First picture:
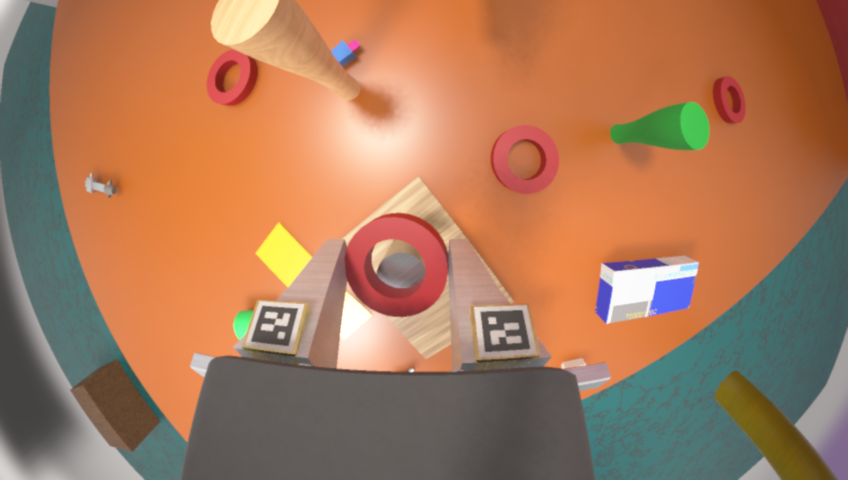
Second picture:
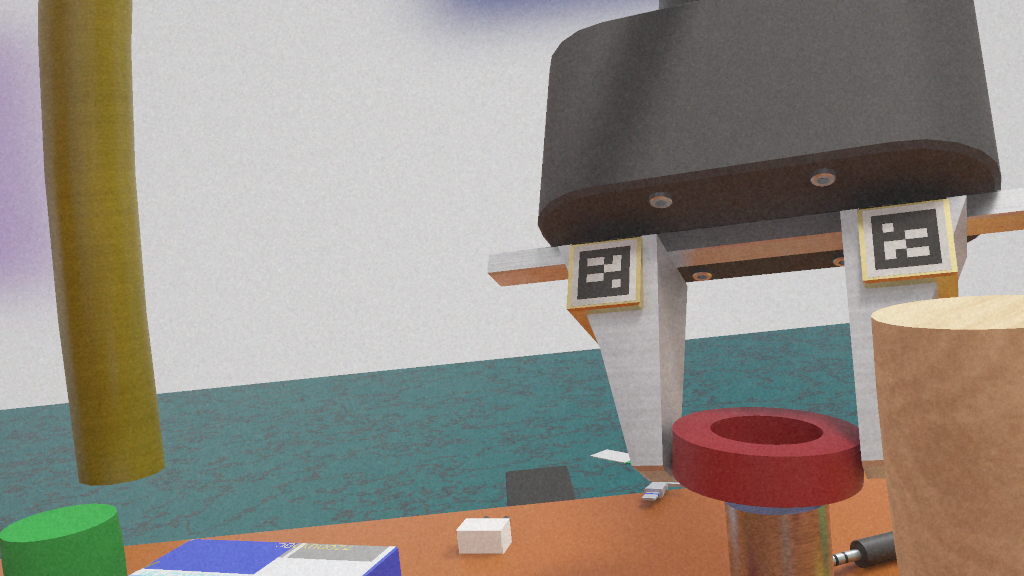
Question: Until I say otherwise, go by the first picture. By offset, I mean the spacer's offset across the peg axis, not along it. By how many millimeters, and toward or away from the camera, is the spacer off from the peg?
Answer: 9.3 mm toward the camera.
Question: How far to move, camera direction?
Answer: 9.3 mm away from the camera.
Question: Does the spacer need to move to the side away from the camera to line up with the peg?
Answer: Yes
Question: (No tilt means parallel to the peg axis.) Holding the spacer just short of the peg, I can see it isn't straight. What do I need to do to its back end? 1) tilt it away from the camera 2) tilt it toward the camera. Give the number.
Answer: 2
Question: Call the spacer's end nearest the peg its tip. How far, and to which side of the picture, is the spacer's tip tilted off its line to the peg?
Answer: 4° to the right
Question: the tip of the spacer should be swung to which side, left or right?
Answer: left
